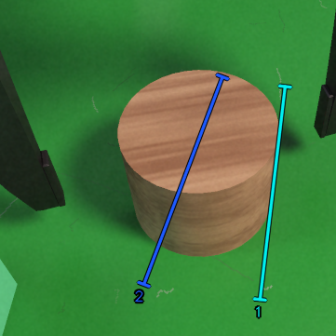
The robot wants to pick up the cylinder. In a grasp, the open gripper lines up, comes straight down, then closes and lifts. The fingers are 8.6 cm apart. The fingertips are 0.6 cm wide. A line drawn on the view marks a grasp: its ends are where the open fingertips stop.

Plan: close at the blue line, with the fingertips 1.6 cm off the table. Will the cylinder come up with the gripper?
Yes
